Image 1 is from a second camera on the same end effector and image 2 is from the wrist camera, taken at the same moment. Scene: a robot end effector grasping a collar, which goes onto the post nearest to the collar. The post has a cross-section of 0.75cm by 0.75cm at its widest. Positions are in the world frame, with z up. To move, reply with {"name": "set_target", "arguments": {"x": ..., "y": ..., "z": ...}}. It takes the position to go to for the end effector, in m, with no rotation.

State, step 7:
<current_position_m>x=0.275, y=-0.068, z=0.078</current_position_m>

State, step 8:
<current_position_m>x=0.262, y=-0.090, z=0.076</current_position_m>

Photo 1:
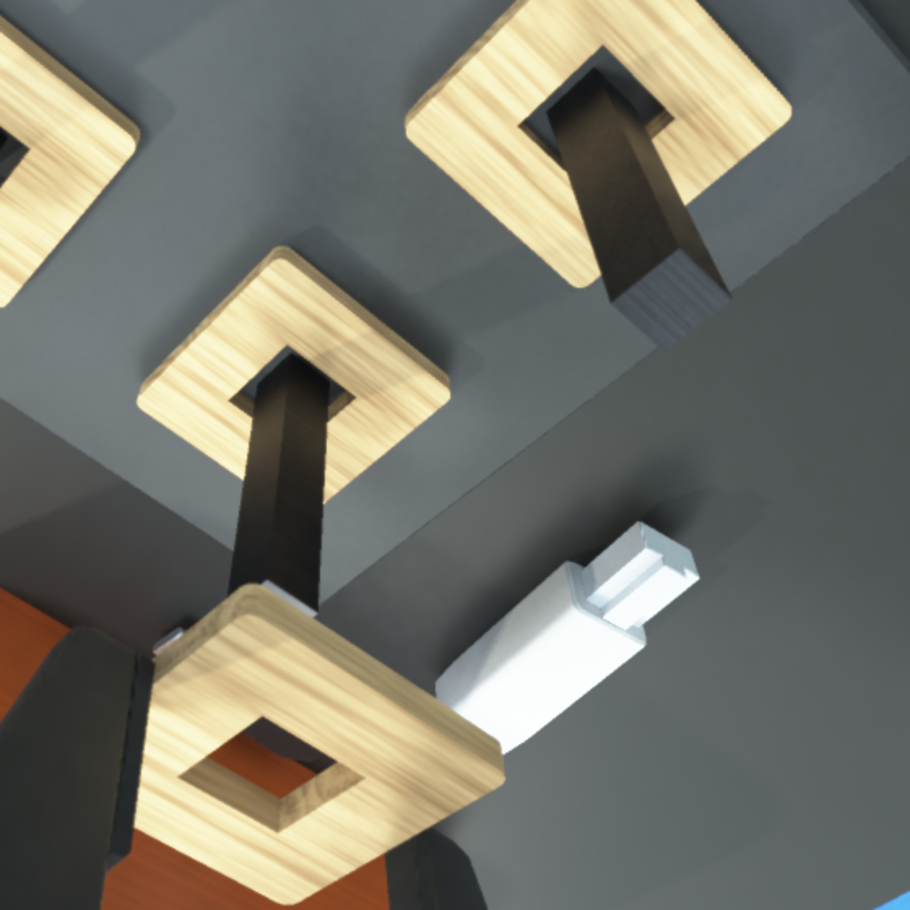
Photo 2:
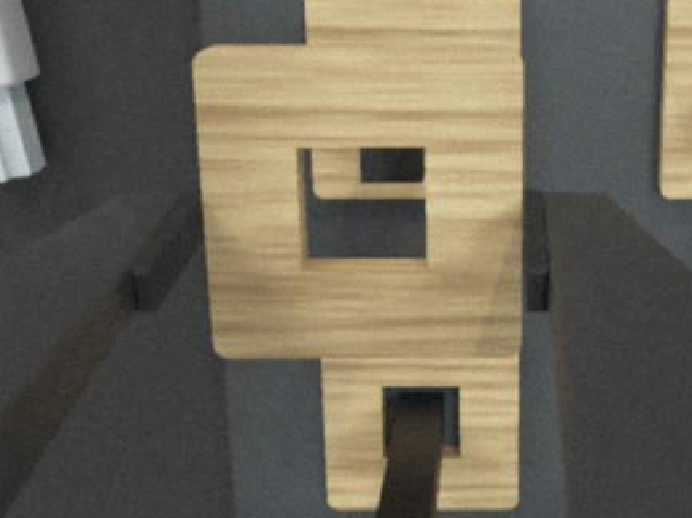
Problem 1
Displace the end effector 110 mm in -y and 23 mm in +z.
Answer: {"name": "set_target", "arguments": {"x": 0.262, "y": -0.200, "z": 0.099}}

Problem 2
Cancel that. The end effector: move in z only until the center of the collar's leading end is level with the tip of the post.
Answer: {"name": "set_target", "arguments": {"x": 0.262, "y": -0.090, "z": 0.058}}
